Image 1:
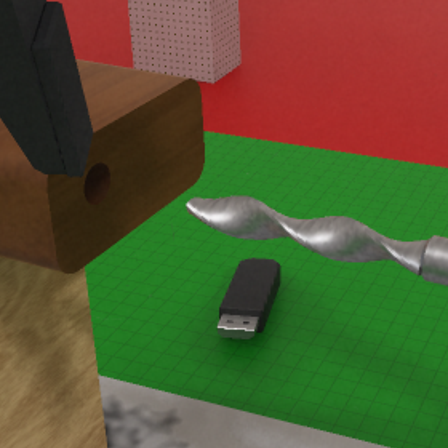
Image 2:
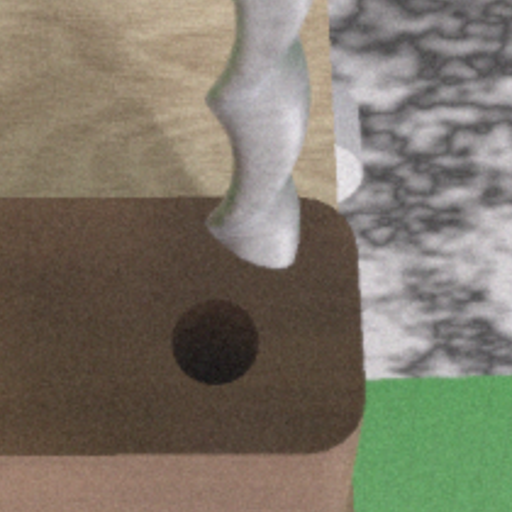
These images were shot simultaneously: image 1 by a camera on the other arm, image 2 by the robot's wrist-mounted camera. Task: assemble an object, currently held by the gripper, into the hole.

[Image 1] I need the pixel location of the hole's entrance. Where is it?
x=97, y=183
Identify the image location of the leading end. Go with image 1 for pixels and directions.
x=196, y=206
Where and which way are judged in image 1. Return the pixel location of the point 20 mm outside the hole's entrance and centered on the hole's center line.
x=182, y=202
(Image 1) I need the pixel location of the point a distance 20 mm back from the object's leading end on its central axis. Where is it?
x=291, y=227
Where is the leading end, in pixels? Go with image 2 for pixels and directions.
x=252, y=240
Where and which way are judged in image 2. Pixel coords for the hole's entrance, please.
x=215, y=341
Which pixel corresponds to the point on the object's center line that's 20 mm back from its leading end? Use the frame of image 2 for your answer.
x=256, y=122
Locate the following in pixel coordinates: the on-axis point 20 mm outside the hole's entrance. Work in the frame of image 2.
x=215, y=250
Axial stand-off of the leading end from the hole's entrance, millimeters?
25.3 mm
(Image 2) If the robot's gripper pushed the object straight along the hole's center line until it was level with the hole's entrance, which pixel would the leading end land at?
x=247, y=357
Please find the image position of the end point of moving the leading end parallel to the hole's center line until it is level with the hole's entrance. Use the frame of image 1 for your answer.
x=86, y=182
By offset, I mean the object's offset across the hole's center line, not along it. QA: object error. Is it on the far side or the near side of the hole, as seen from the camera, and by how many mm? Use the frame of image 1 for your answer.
Near side, 3.6 mm
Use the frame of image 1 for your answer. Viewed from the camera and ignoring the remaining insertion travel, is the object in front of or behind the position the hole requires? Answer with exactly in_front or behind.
in_front
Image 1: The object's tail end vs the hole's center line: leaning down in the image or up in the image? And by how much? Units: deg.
0 degrees
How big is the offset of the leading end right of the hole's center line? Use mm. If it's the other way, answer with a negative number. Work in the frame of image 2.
3.2
